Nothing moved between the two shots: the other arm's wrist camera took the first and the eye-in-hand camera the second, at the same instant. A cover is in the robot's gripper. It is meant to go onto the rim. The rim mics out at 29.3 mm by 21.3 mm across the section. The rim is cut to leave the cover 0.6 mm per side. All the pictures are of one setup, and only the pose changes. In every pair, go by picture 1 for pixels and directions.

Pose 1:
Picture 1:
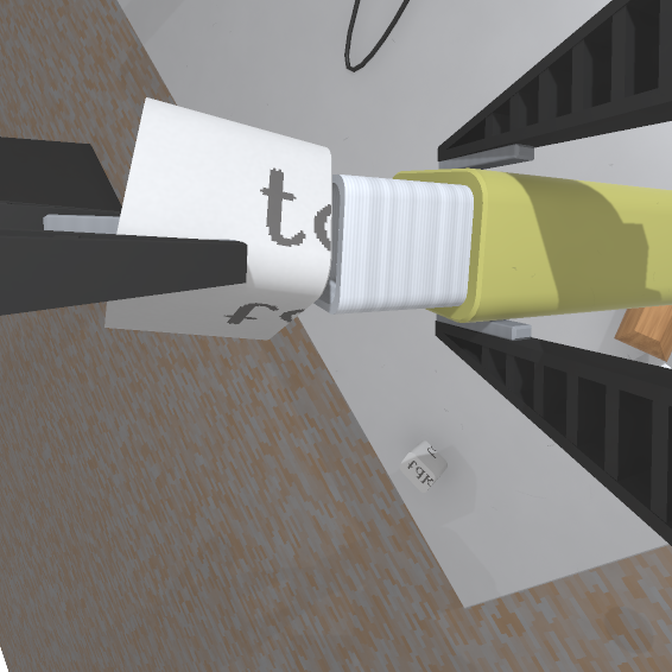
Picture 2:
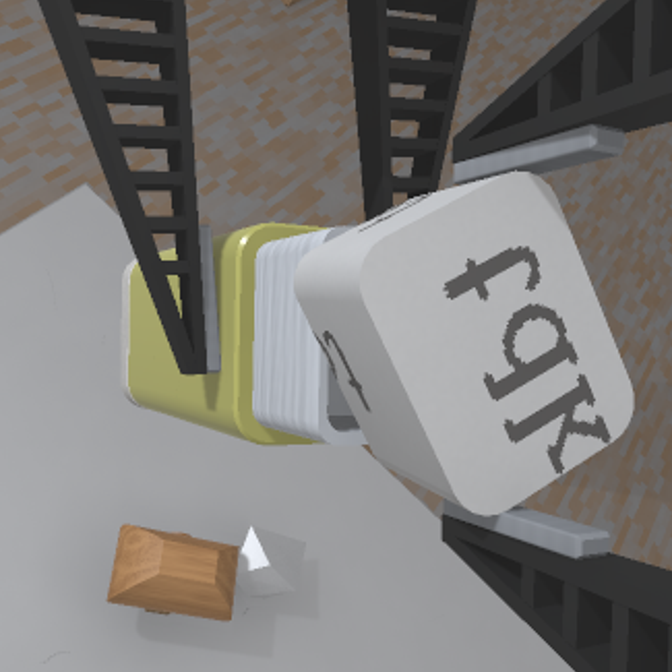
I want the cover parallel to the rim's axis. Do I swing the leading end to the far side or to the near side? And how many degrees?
2 degrees to the far side

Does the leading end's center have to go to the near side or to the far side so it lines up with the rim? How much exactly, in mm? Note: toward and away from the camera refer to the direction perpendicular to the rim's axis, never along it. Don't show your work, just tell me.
0.3 mm to the far side

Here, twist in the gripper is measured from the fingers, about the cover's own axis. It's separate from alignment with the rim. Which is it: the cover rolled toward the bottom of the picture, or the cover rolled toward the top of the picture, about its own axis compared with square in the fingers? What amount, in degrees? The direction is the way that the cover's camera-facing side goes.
29 degrees up

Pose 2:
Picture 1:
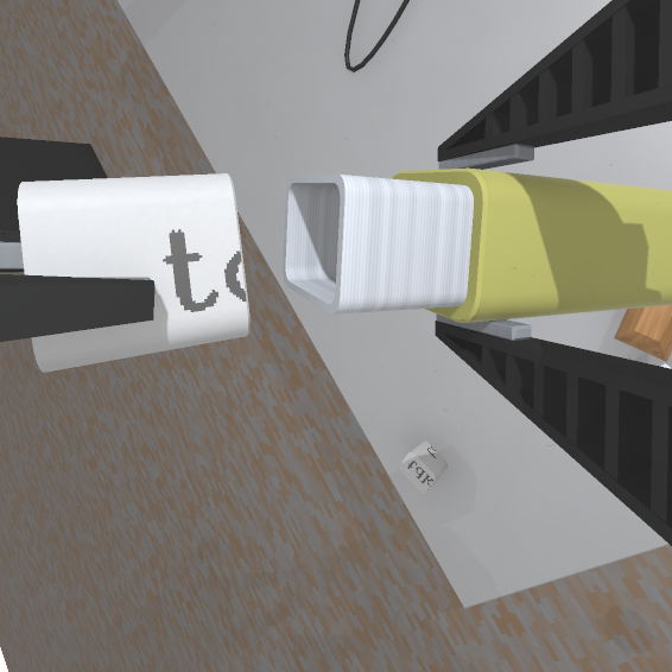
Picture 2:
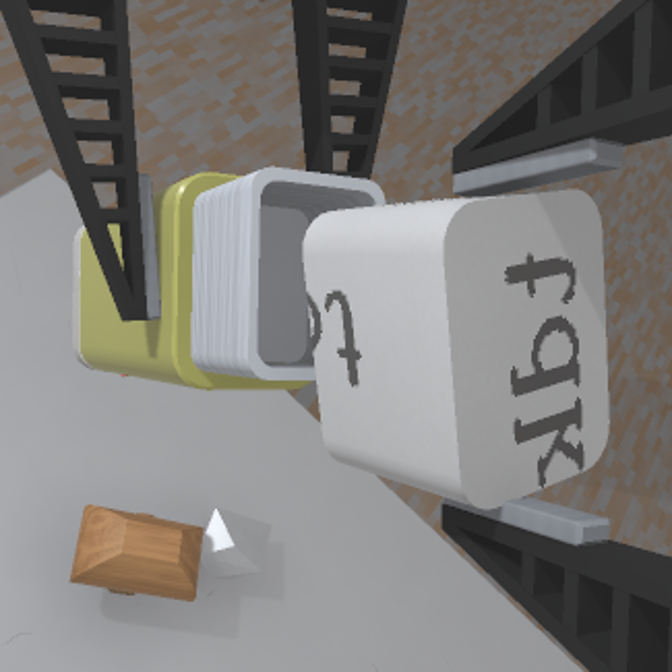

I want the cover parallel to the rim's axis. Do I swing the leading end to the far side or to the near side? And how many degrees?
4 degrees to the far side

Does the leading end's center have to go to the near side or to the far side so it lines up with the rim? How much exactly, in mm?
7.9 mm to the near side

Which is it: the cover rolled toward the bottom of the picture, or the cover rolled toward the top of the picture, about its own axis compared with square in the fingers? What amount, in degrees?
11 degrees up

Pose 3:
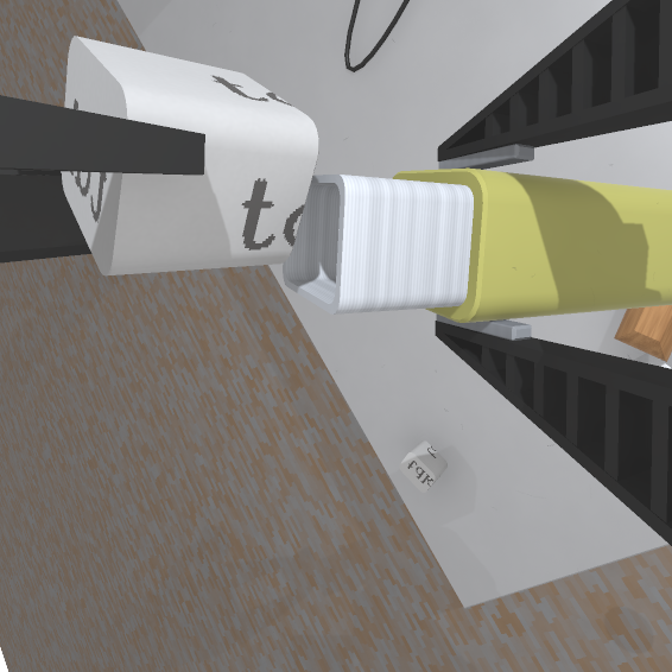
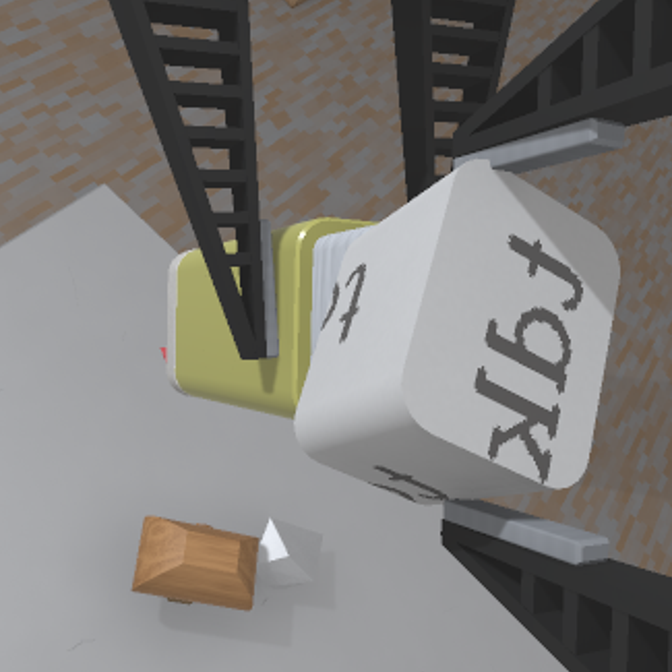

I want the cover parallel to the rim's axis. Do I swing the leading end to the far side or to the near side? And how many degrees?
14 degrees to the near side

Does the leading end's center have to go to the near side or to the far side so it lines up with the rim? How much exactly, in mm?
6.3 mm to the near side

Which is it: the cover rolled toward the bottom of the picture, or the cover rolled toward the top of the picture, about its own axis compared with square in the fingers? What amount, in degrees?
24 degrees down

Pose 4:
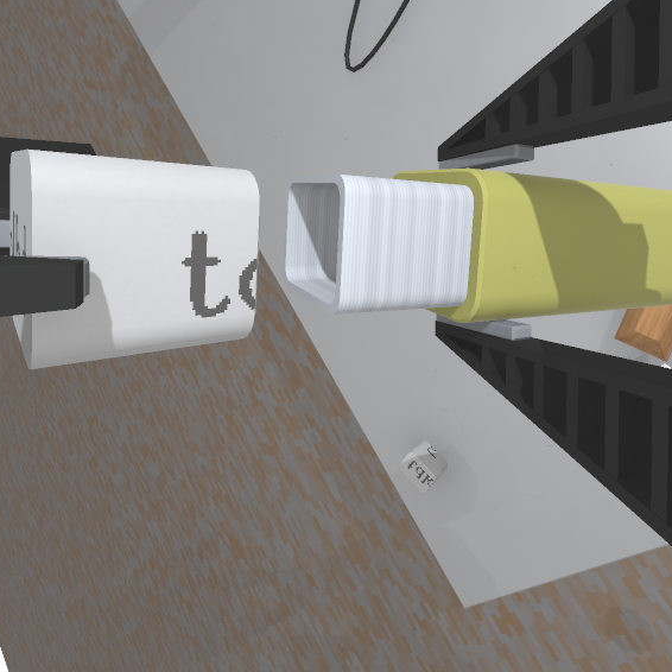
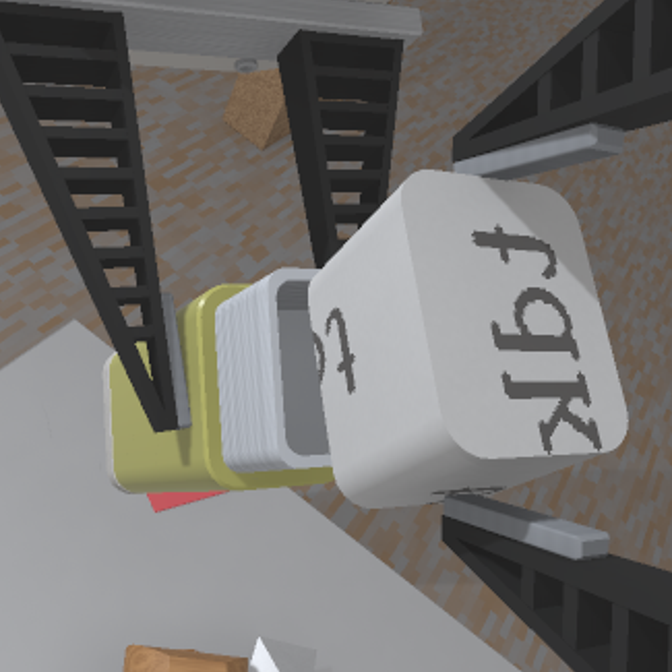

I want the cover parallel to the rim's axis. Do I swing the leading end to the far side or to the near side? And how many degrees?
12 degrees to the near side

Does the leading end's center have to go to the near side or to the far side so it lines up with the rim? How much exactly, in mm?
4.6 mm to the near side

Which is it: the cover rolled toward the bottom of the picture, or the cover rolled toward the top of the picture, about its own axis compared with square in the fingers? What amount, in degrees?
0 degrees

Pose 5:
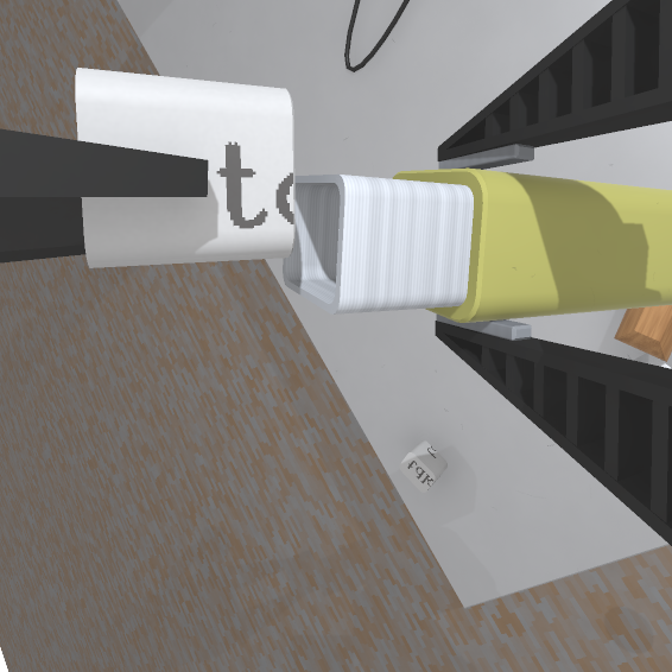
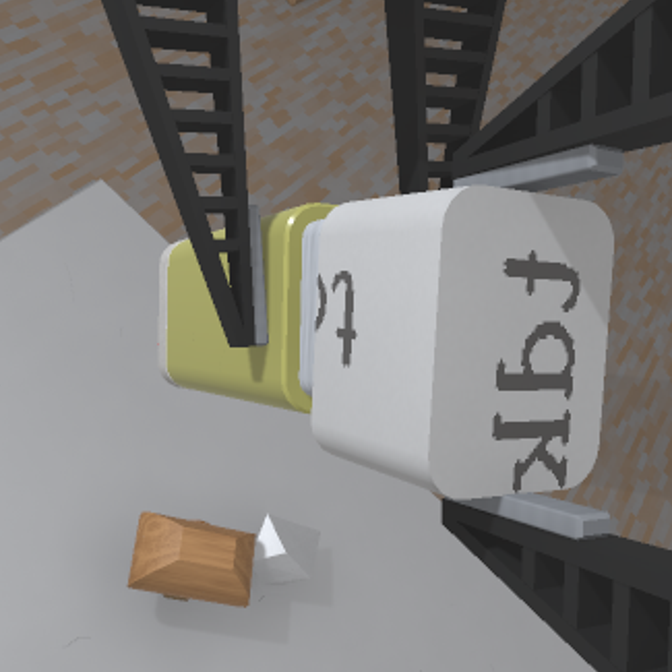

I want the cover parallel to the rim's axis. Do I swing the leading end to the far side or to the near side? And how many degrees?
3 degrees to the far side

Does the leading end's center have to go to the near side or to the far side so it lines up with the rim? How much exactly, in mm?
3.4 mm to the near side

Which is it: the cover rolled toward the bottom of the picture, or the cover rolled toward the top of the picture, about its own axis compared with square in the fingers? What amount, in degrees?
0 degrees

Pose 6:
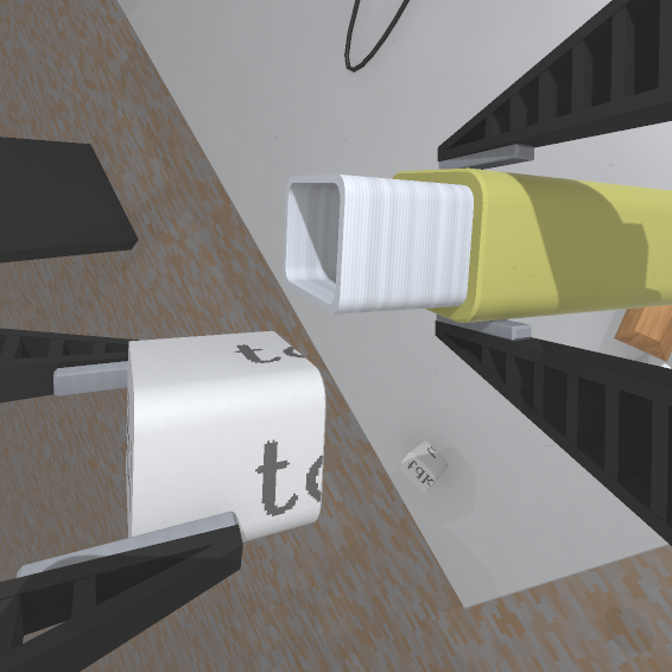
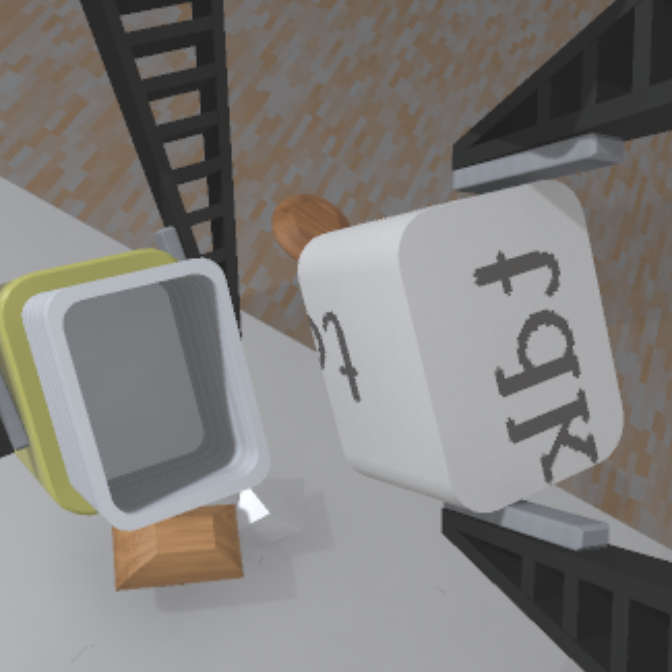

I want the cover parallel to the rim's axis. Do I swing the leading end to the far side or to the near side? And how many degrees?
1 degree to the near side

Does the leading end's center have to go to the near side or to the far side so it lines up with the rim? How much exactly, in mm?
11.1 mm to the near side

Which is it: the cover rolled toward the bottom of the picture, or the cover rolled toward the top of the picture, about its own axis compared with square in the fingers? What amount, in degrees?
17 degrees up
